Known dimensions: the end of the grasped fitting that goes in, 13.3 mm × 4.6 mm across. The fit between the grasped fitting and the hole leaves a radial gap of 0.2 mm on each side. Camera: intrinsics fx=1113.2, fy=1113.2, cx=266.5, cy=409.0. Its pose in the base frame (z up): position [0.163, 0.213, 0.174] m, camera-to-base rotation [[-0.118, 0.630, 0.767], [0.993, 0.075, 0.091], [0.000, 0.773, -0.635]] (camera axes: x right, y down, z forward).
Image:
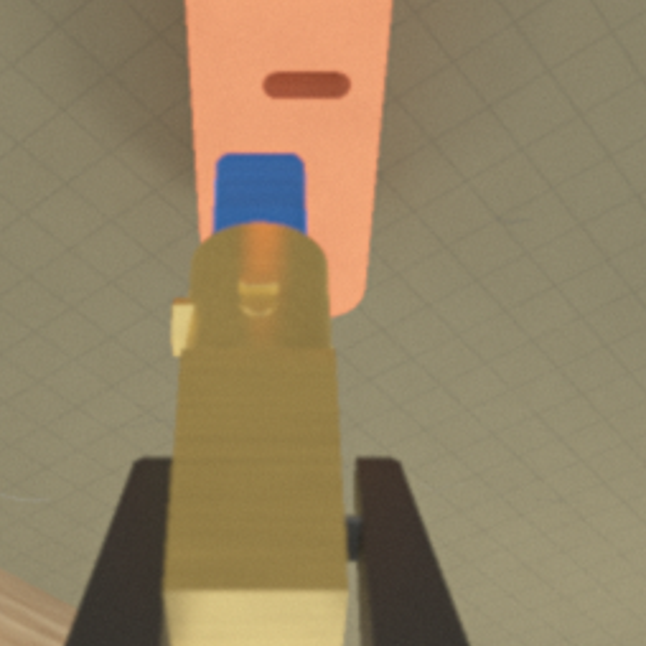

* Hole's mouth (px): [306, 85]
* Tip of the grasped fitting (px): [260, 164]
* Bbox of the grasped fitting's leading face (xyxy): [217, 152, 302, 176]
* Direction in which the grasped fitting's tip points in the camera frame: [0.00, -0.77, 0.63]
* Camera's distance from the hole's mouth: 17.8 cm
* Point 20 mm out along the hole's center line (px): [309, 168]
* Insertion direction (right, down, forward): [0.00, -0.77, 0.63]
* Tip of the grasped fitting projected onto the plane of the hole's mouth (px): [260, 101]
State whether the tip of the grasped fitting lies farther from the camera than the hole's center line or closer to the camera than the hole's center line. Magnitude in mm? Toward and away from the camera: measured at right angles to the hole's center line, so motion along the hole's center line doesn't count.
Farther, 2.7 mm
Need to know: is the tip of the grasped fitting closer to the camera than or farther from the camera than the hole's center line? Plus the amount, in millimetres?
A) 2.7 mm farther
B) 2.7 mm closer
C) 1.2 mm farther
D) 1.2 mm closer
A
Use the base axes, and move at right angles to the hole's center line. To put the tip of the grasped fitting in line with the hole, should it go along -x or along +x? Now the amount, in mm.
-x, 3.7 mm
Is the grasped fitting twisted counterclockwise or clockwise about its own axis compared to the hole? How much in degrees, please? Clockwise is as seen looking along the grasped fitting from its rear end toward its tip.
0 deg
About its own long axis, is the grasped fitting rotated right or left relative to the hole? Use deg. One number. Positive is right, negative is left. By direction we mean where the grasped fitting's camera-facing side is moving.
0
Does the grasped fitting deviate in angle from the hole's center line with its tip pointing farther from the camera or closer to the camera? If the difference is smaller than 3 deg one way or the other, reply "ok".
ok
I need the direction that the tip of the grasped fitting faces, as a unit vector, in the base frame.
[0.00, 0.00, -1.00]
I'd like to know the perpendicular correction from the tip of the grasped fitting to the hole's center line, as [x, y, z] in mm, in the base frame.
[-3.7, 6.7, 0.0]
